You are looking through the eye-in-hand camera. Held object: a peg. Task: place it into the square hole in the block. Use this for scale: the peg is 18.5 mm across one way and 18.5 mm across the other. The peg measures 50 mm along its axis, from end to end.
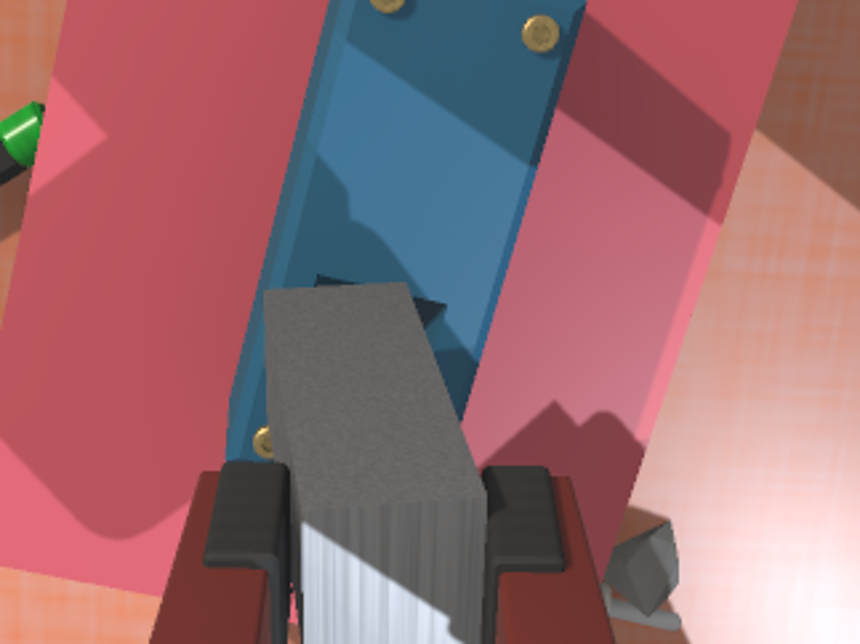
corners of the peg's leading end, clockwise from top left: (263, 289), (405, 281), (403, 405), (266, 414)
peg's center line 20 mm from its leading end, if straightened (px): (342, 406)
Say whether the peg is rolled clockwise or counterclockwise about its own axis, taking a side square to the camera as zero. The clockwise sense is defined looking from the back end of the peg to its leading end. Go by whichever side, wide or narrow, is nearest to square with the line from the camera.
clockwise
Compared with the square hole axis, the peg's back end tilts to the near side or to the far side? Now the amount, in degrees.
9° to the far side
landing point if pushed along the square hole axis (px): (331, 319)
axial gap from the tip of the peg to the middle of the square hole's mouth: 12.3 mm
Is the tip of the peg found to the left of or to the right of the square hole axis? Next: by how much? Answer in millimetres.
4.1 mm left
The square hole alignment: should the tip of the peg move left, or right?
right
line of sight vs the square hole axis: 20°
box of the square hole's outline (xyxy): [284, 274, 448, 426]
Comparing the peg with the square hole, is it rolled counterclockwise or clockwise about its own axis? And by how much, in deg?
15° counterclockwise
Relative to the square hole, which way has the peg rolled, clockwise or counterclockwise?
counterclockwise
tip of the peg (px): (335, 348)
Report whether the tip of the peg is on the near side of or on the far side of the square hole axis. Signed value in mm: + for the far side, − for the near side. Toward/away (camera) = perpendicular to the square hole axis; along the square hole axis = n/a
-5.6
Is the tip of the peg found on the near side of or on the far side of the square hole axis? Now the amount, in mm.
5.6 mm to the near side
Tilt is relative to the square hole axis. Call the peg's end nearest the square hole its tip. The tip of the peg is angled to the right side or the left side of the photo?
It is angled to the left side.
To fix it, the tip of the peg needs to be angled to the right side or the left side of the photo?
It needs to be angled to the right side.
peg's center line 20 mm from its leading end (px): (355, 427)
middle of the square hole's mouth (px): (366, 351)
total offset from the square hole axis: 6.9 mm
